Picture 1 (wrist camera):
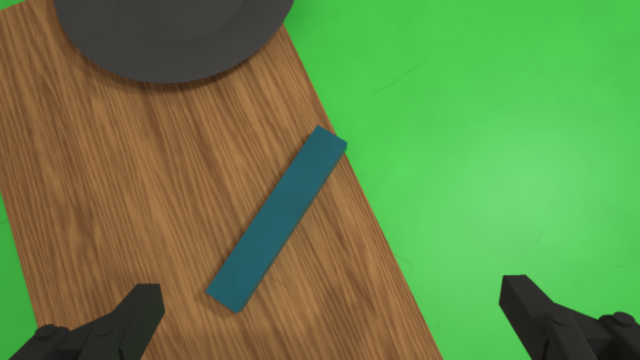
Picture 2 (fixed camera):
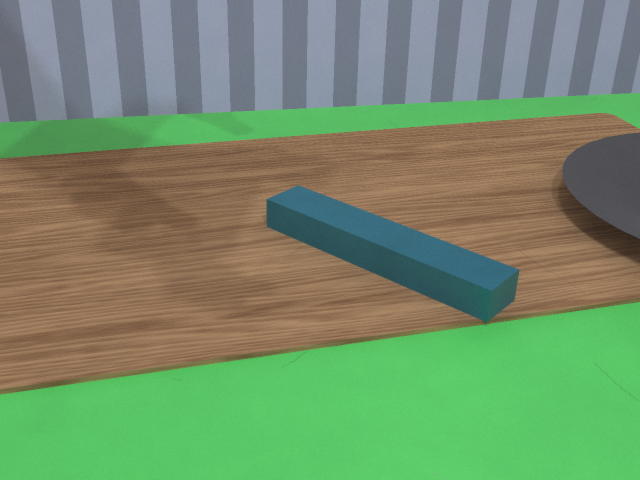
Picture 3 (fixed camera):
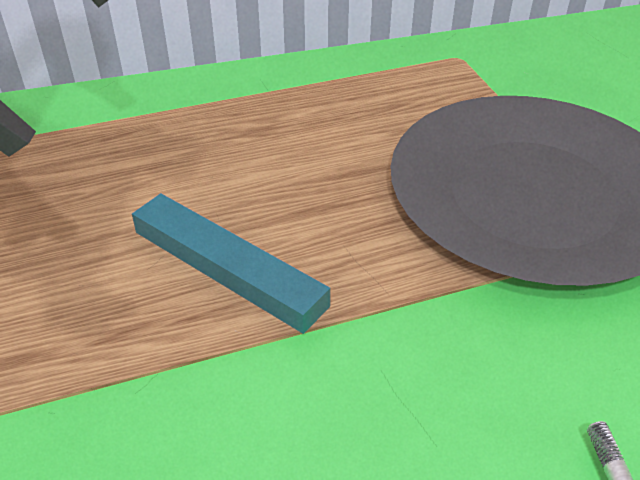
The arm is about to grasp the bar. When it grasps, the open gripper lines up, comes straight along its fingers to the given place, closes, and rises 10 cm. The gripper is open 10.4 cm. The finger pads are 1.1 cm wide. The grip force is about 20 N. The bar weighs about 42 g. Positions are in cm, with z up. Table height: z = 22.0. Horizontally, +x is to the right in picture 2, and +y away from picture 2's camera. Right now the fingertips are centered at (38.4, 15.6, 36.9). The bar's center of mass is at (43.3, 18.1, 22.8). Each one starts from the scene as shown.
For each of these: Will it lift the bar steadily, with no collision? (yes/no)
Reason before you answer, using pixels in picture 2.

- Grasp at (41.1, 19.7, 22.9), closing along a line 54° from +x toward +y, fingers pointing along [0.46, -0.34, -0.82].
Open fingertips: (266, 270) and (391, 193)
Their height above the table: 0.9 cm
Way in: clear.
The fingers overlap it by 1.2 cm from their tips.
Width at the pads: 2.3 cm
Once gripped, the pads press on it head-on.
Weight: about 42 g
Center of mass: (382, 246)
The pads can hold that.
Answer: yes

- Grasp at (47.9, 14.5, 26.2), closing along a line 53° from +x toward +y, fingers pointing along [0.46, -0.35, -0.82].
Open fingertips: (442, 265) and (556, 177)
Their height above the table: 4.2 cm
Way in: clear.
Between the pads: nothing. They close 4.1 cm to the side of it.
Answer: no

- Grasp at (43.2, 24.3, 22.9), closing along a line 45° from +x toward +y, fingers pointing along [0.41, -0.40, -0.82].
Open fingertips: (302, 218) and (432, 164)
Their height above the table: 0.9 cm
Way in: a finger hits the bar at (278, 204).
Answer: no

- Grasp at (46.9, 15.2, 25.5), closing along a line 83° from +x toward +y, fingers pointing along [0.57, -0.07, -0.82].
Open fingertips: (482, 287) and (470, 175)
Their height above the table: 3.5 cm
Way in: clear.
Between the pads: nothing. They close 2.0 cm short of it.
Answer: no

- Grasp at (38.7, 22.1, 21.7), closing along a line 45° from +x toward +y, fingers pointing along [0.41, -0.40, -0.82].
Open fingertips: (207, 259) and (355, 196)
Their height above the table: -0.3 cm
Way in: a finger hits the table at (353, 185).
Answer: no
